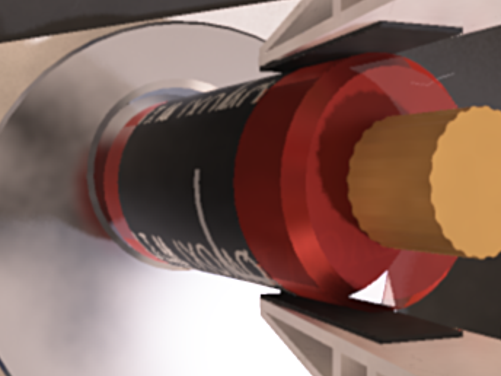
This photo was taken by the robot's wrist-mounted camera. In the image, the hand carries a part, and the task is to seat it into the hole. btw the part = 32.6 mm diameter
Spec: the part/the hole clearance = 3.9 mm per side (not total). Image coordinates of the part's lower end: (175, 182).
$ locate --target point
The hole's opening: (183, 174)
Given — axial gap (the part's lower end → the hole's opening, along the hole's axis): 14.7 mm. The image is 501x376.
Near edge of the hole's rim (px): (96, 192)

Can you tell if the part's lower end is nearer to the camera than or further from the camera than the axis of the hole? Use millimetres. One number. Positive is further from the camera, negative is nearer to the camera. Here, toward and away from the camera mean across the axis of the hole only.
-6

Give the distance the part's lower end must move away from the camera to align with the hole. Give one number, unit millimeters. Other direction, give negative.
+6

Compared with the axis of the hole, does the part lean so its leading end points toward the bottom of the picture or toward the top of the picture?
Up

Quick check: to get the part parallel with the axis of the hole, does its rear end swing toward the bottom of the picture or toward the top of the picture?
Up
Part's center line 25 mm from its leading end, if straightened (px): (216, 174)

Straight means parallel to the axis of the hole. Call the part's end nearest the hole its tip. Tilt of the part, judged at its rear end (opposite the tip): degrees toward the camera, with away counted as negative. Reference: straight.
-11°
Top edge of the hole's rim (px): (164, 87)
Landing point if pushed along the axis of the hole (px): (157, 185)
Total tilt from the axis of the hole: 12°
